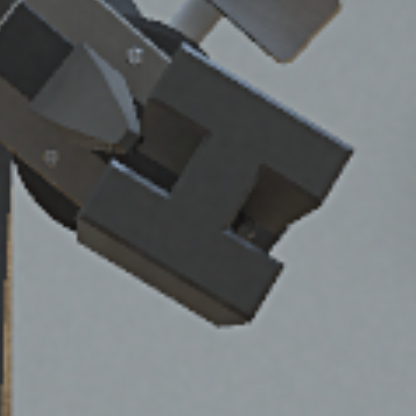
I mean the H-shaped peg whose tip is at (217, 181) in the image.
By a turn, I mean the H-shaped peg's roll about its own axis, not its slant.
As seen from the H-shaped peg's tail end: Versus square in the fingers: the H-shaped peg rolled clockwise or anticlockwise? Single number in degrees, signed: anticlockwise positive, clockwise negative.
-7
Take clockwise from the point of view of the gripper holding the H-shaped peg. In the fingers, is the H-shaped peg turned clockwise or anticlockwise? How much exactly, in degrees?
Clockwise, 7°
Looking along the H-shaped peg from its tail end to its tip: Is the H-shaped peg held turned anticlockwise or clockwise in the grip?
Clockwise
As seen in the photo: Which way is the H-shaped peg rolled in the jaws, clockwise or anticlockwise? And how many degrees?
Anticlockwise, 7°
